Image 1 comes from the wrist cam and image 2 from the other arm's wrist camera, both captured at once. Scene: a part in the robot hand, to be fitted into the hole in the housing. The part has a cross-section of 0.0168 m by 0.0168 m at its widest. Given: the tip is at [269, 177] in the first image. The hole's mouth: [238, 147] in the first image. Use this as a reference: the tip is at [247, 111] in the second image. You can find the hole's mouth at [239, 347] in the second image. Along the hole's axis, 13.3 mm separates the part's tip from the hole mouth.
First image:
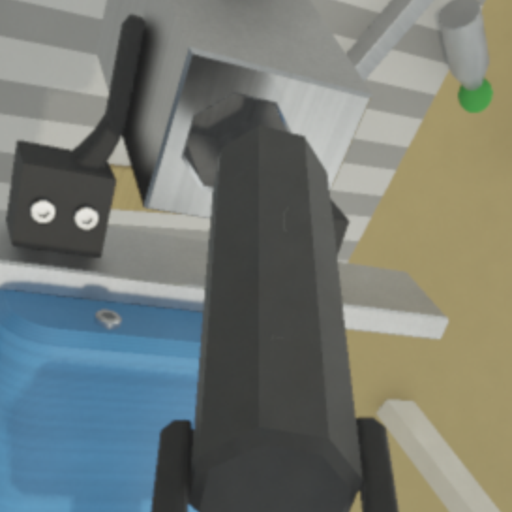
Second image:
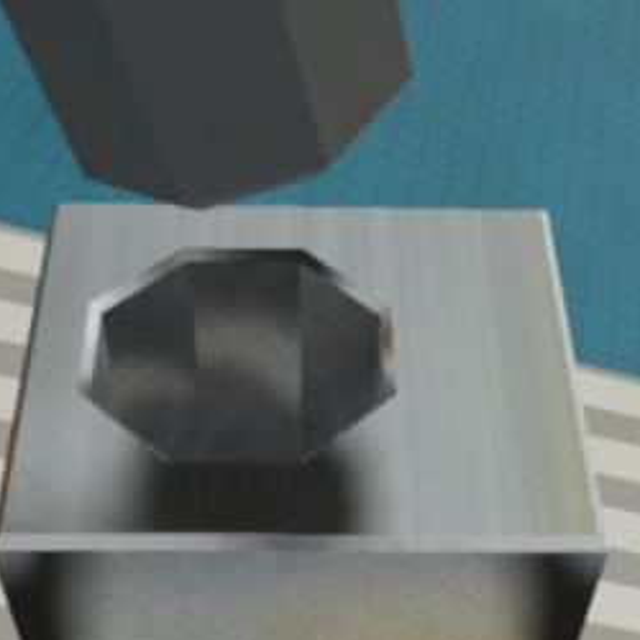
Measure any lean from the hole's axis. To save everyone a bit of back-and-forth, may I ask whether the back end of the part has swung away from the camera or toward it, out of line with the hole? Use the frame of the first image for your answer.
Toward
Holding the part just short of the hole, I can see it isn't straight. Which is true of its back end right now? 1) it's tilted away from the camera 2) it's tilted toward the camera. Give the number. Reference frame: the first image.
2
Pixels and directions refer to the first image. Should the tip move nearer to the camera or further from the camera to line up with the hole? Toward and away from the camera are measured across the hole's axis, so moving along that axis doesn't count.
further
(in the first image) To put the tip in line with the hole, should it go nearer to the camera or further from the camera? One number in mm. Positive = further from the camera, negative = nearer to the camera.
2
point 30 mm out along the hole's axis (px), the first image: [287, 256]
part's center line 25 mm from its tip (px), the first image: [271, 264]
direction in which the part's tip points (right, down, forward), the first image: [-0.05, -0.69, 0.72]
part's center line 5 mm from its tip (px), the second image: [215, 17]
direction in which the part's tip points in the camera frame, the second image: [0.23, 0.55, 0.80]
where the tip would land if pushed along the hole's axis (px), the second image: [256, 315]
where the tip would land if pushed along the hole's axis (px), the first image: [248, 133]
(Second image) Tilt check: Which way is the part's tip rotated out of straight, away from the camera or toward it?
The tip is rotated 2° toward the camera.
